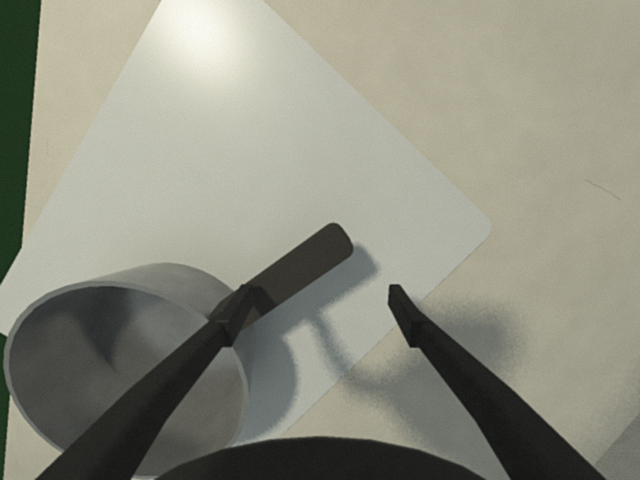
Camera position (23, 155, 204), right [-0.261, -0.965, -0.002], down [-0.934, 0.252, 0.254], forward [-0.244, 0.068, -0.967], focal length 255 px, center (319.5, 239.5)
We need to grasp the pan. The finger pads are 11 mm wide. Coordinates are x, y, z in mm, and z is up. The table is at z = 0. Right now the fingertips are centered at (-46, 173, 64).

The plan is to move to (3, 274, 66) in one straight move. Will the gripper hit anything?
No.

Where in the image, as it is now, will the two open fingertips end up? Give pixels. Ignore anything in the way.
(59, 263) and (200, 263)
